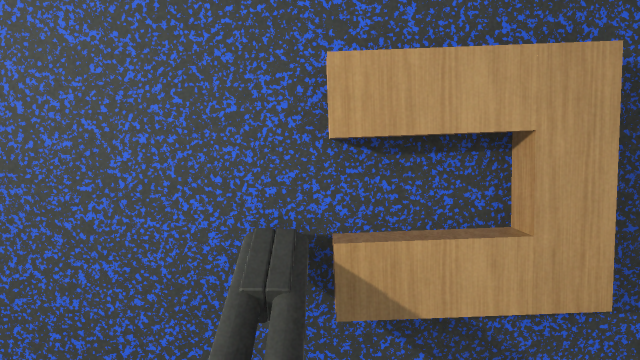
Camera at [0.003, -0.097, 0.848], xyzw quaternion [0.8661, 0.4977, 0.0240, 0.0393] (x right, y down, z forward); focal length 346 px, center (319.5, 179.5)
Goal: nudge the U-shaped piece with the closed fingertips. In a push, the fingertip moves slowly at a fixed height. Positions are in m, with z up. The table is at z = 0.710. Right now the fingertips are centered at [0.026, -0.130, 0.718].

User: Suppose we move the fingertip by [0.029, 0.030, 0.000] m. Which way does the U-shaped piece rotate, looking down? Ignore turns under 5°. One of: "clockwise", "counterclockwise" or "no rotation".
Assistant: counterclockwise

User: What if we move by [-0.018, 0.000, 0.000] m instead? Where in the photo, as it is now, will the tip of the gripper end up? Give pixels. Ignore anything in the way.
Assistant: [252, 204]

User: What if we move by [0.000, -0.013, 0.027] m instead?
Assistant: [229, 289]
